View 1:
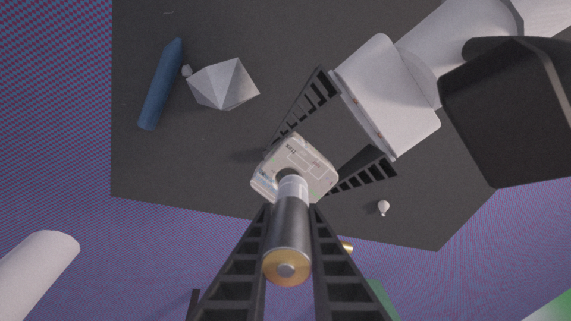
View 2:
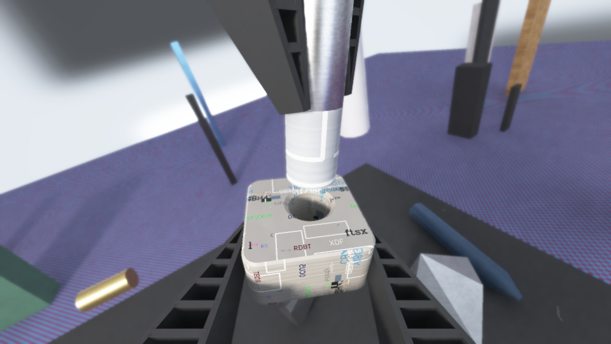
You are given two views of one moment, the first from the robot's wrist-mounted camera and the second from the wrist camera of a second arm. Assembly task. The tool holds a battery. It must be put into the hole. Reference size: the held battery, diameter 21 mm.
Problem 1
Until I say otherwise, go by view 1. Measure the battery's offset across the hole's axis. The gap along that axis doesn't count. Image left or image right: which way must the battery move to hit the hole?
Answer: Image left
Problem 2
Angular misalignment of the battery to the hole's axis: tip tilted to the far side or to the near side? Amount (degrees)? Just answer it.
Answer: Near side, 1.0°
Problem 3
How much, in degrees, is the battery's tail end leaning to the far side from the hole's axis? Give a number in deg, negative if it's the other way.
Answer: 1.0
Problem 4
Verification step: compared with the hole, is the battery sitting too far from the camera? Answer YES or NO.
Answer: NO
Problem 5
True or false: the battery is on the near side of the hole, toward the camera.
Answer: True
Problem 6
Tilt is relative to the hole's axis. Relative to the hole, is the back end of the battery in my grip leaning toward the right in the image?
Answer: No
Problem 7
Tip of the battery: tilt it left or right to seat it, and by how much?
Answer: Left by 3.2°
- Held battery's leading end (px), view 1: (292, 187)
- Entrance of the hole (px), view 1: (287, 181)
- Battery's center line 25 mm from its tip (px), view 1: (291, 206)
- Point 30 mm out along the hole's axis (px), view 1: (287, 199)
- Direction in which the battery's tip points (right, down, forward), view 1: [0.07, -0.34, 0.94]
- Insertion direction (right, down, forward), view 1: [0.02, -0.32, 0.95]
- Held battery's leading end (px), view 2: (311, 176)
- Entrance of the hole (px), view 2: (309, 202)
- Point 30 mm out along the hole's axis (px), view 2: (310, 148)
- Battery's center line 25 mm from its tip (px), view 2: (313, 118)
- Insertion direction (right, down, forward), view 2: [0.00, 0.84, 0.54]
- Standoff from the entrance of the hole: 19.4 mm
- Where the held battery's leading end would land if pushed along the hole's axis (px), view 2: (310, 210)
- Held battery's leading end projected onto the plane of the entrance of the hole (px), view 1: (292, 176)
